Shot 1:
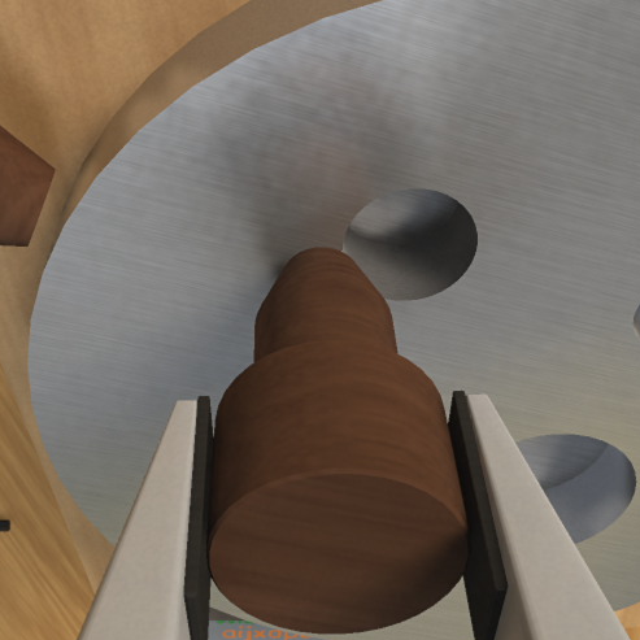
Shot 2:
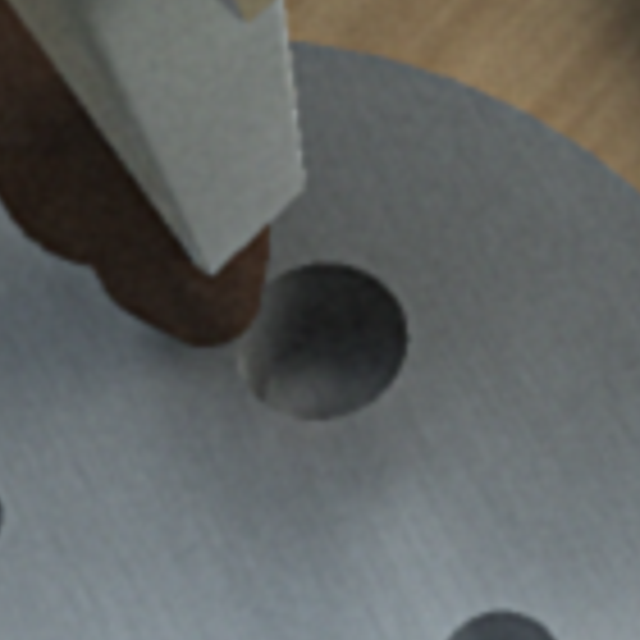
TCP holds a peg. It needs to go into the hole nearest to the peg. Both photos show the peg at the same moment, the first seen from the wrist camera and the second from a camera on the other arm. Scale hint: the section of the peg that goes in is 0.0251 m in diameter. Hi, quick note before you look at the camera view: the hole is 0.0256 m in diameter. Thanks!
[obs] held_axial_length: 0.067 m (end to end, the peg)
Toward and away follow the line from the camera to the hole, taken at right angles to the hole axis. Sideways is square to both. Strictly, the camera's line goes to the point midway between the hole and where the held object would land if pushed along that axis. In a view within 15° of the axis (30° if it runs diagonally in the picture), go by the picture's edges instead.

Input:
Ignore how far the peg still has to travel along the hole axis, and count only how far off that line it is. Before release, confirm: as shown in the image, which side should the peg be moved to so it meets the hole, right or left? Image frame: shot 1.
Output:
Right
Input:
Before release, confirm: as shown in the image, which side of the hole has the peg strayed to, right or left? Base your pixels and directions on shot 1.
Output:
Left
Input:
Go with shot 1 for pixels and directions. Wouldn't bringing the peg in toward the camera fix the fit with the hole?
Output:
Yes
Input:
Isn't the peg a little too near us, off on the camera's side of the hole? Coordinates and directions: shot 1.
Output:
No
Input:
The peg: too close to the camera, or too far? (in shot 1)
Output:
Too far
